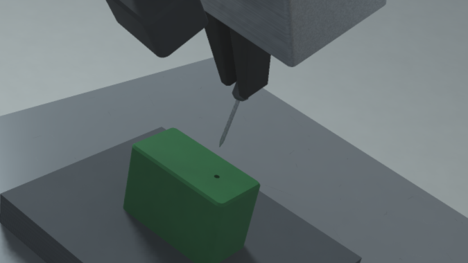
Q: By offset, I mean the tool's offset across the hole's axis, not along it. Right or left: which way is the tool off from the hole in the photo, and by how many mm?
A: Left, 2 mm
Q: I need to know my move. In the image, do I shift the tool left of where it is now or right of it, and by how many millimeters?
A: Right of it, 2 mm
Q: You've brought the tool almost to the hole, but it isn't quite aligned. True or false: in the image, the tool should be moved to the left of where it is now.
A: False
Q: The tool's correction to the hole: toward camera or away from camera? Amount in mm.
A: Toward camera, 4 mm.
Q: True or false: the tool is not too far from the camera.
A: False
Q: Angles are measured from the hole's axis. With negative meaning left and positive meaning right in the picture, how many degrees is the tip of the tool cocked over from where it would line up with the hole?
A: -8.4°
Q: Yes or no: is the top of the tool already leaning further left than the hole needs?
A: no
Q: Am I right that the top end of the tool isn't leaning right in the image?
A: No
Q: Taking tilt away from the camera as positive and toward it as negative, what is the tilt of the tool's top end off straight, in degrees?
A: +12.8°
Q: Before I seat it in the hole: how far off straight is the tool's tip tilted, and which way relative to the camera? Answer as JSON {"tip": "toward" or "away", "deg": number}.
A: {"tip": "toward", "deg": 12.8}
